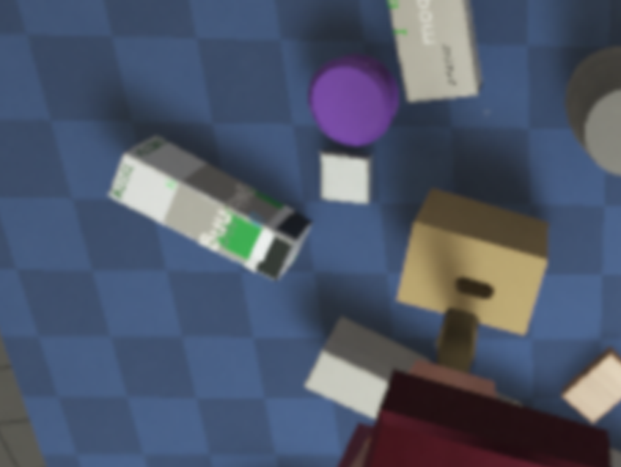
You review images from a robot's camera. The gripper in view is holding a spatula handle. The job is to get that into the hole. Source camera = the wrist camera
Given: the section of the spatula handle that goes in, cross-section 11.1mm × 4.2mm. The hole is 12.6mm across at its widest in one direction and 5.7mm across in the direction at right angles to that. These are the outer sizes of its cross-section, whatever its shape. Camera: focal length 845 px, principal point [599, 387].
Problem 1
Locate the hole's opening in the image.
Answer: [474, 288]
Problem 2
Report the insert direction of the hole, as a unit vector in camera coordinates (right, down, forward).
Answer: [-0.04, -0.48, 0.88]
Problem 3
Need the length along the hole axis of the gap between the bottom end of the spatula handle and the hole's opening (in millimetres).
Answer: 0.6 mm
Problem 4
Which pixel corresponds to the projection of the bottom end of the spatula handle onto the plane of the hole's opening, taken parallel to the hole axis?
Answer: [462, 313]
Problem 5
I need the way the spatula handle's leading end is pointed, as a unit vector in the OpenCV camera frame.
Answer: [-0.11, -0.31, 0.95]
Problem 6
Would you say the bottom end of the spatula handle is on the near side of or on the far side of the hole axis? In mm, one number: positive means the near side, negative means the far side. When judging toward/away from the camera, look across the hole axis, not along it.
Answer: -9.3
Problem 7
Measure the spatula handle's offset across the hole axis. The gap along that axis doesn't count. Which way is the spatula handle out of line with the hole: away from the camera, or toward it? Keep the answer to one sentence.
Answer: It is out of line away from the camera.
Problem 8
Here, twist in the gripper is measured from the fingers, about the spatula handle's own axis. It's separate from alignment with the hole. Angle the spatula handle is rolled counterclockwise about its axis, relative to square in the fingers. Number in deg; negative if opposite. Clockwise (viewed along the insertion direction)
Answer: 2
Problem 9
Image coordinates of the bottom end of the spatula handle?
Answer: [462, 314]
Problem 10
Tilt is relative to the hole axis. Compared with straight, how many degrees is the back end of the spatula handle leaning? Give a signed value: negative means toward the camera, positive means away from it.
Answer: -11°
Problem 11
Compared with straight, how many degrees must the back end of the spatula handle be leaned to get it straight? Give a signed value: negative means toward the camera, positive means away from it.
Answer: +11°
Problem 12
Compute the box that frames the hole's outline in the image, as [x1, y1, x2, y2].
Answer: [454, 276, 494, 299]
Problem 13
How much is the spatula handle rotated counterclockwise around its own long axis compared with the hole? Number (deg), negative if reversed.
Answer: 0
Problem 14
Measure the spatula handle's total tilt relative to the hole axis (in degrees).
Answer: 11 degrees
